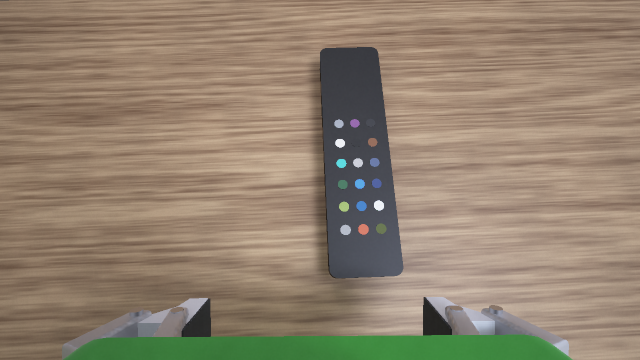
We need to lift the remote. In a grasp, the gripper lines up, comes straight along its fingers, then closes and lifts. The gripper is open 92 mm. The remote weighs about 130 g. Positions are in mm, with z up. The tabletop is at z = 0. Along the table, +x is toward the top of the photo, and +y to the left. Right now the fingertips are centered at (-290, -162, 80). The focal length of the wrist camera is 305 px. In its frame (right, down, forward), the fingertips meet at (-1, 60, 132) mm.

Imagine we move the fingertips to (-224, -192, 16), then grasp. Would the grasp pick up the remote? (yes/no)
yes

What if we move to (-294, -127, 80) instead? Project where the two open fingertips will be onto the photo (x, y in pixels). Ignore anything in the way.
(129, 329) and (344, 328)

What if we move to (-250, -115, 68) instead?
(135, 231) and (316, 230)

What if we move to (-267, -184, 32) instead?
(278, 268) and (429, 267)

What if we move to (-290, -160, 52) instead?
(225, 312) and (402, 311)

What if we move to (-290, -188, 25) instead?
(283, 308) and (435, 307)

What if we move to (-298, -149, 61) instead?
(194, 333) and (384, 332)

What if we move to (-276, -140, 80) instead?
(164, 286) and (370, 285)
